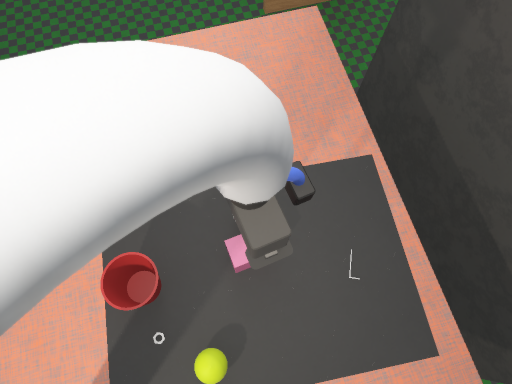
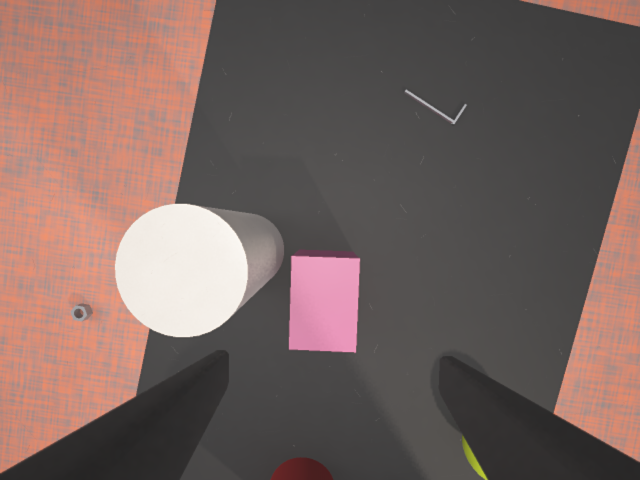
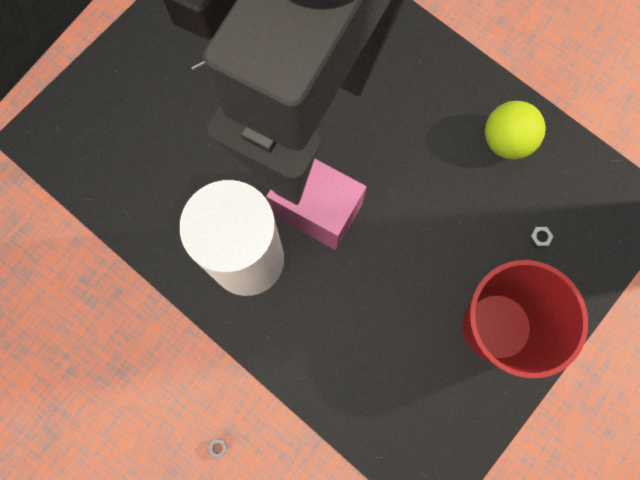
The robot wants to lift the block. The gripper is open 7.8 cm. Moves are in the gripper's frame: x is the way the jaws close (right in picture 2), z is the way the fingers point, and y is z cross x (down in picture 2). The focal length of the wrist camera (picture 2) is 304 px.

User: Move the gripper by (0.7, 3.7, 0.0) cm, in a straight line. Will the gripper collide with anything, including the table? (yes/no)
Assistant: no

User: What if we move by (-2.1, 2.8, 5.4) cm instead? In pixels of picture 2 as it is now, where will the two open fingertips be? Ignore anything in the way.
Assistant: (222, 370) and (362, 374)

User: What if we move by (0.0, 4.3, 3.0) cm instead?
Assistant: (249, 426) and (412, 431)

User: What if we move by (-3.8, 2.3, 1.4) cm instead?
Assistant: (149, 403) and (333, 409)

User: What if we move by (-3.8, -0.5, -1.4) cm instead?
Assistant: (101, 372) and (338, 378)

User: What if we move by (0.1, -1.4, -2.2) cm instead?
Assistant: (206, 358) and (470, 365)

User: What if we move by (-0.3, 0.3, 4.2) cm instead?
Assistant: (249, 335) and (401, 339)

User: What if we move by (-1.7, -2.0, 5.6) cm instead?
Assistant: (230, 284) and (371, 287)

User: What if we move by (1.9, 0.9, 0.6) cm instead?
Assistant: (280, 385) and (481, 391)
